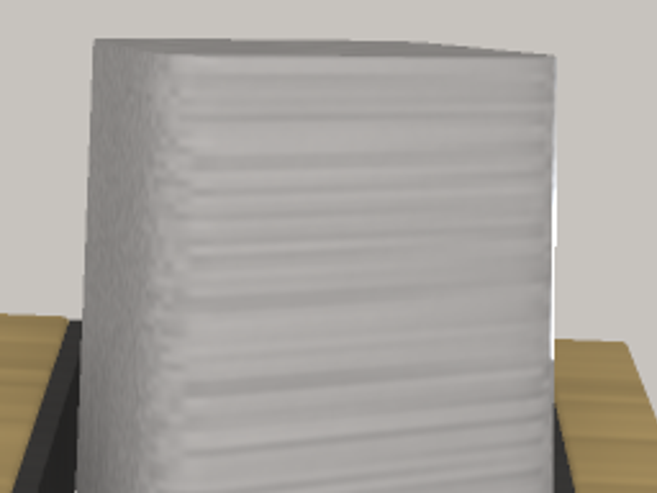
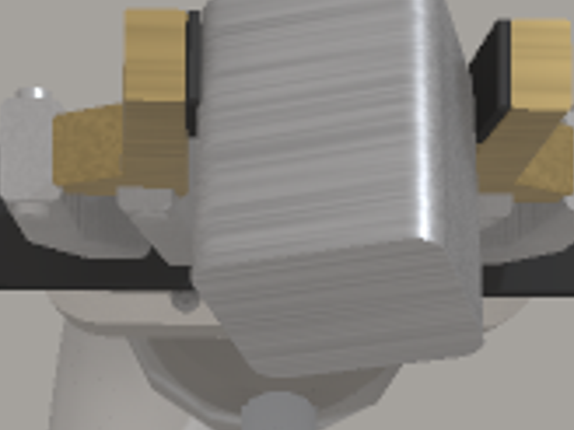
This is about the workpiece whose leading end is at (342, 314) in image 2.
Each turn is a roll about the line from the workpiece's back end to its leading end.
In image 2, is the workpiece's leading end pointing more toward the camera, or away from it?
toward

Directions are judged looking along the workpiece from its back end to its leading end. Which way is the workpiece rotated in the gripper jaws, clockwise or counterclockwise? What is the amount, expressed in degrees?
clockwise, 19 deg
